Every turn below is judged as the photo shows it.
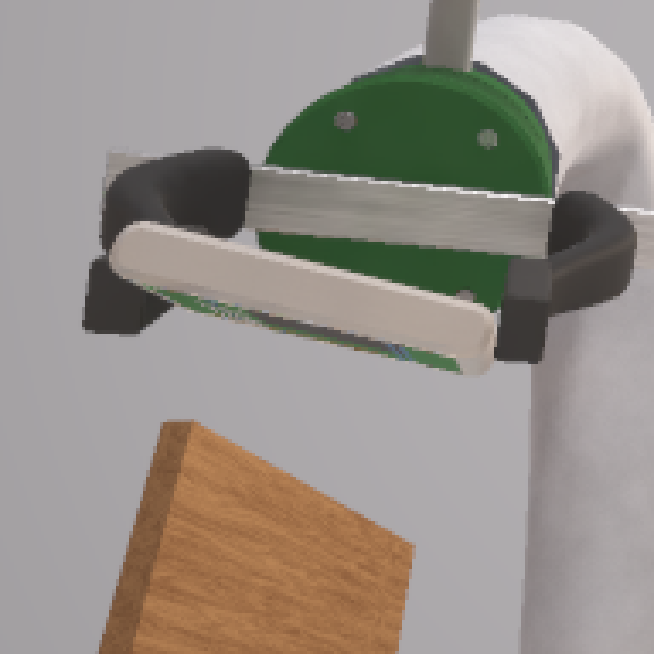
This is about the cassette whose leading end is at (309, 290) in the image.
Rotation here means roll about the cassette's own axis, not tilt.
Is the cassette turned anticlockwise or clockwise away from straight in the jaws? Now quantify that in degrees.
10 degrees clockwise
